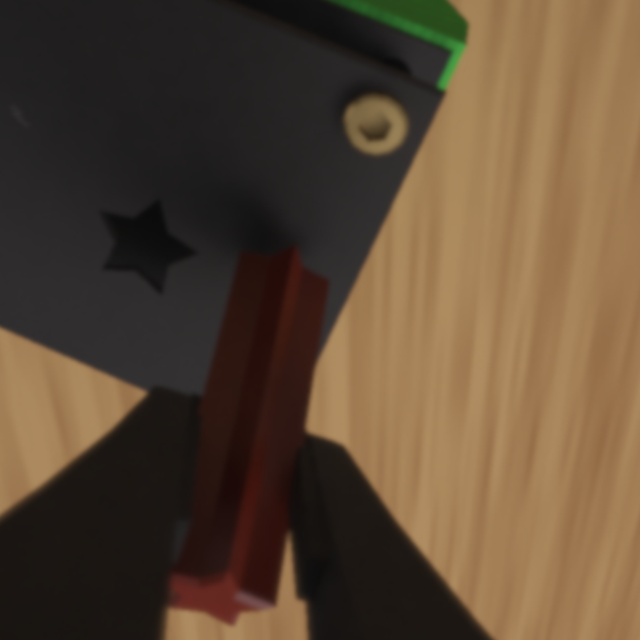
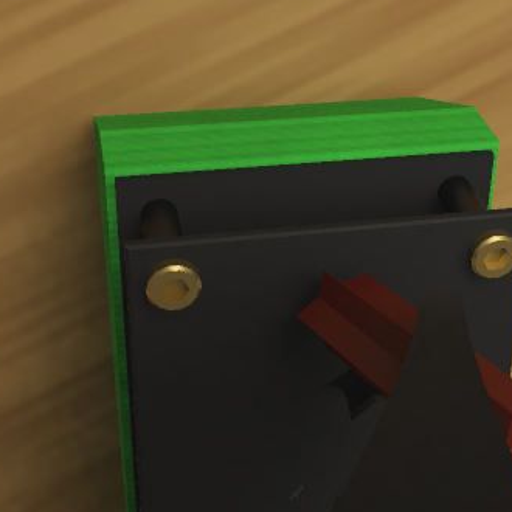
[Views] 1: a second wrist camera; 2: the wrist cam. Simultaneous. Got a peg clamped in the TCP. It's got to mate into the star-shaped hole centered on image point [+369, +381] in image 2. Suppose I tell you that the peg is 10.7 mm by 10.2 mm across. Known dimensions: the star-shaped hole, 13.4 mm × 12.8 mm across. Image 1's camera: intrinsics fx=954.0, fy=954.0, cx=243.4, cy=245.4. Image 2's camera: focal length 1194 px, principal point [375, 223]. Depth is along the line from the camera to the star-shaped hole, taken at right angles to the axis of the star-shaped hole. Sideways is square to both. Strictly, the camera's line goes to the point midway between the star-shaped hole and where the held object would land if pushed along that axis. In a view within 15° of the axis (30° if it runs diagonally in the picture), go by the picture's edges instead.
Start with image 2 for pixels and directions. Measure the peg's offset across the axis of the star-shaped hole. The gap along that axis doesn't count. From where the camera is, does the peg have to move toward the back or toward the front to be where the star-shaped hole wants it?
back

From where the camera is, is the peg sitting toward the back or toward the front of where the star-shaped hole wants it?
front

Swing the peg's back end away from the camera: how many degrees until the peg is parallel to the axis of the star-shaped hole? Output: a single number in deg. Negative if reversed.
+2.2

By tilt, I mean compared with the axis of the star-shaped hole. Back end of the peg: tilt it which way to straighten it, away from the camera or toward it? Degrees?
Away from the camera, 2.2°

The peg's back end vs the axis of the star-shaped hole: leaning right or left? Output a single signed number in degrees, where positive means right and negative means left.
+18.5

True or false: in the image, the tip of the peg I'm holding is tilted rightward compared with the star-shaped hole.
False
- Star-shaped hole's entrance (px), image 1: [143, 246]
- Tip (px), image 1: [281, 272]
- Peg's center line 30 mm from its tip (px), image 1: [231, 506]
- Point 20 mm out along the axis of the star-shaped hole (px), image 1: [81, 330]
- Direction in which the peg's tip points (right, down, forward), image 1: [0.18, -0.70, 0.69]
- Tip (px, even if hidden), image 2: [333, 303]
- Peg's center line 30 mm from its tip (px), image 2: [473, 414]
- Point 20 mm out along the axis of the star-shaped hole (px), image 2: [409, 482]
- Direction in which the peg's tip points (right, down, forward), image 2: [-0.52, -0.34, 0.78]
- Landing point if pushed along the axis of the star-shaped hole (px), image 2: [327, 286]
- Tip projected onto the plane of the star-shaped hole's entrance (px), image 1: [288, 256]

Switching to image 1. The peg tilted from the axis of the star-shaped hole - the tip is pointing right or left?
Left
